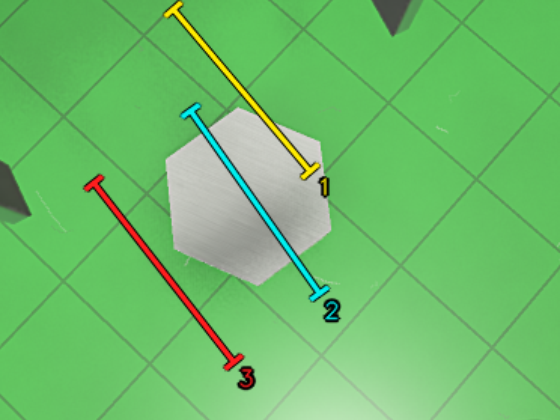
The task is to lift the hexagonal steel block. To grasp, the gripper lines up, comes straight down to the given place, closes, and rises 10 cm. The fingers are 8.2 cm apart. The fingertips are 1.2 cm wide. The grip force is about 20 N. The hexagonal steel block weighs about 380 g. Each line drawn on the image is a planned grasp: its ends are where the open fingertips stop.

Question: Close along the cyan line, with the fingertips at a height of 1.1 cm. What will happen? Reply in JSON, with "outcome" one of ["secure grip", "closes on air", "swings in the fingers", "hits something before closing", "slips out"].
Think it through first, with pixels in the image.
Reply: Open fingertips: [190, 110] and [319, 293]
Way in: clear.
The fingers overlap it by 0.7 cm from their tips.
Width at the pads: 5.5 cm
Once gripped, the pads press on it head-on.
Weight: about 380 g
Center of mass: [248, 198], 0.1 cm horizontally from the middle of where it's gripped
The pads can hold that.
Answer: {"outcome": "secure grip"}
